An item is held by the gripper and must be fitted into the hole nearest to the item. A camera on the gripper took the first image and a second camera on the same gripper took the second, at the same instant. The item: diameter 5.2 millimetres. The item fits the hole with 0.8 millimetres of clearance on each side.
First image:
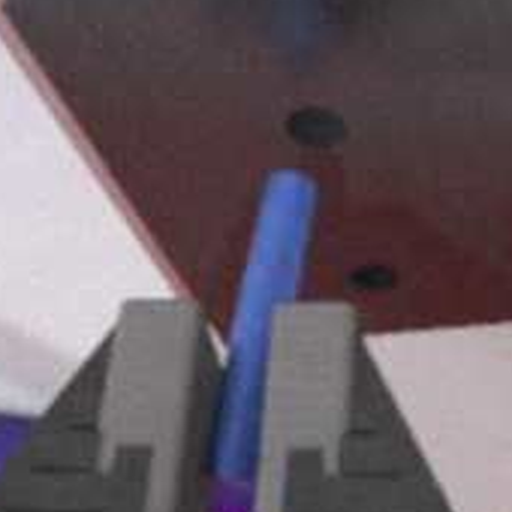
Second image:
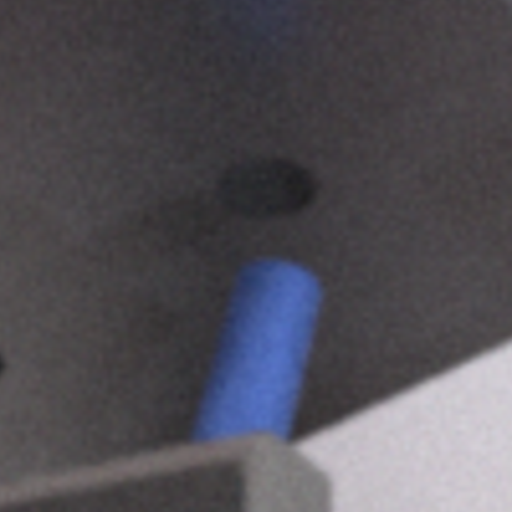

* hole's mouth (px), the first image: [316, 127]
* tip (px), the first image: [292, 184]
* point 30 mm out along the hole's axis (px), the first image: [293, 381]
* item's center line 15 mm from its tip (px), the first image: [261, 324]
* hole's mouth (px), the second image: [266, 189]
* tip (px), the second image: [279, 286]
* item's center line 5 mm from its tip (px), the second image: [261, 354]
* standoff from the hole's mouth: 9.1 mm
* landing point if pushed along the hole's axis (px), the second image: [276, 167]
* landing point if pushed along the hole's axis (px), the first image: [299, 117]
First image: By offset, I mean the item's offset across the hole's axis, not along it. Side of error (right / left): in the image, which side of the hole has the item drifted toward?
Left
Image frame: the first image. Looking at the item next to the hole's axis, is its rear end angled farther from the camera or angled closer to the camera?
farther
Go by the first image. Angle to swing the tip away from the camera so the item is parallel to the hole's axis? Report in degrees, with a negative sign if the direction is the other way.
+12
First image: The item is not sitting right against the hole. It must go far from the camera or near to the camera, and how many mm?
Far from the camera, by 1.6 mm.
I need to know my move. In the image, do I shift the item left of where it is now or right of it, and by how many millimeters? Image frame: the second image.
Left of it, 0.7 mm
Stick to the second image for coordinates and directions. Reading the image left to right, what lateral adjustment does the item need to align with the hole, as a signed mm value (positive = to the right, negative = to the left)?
-0.7 mm
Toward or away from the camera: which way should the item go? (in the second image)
Away from the camera
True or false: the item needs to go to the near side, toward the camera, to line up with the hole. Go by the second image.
False
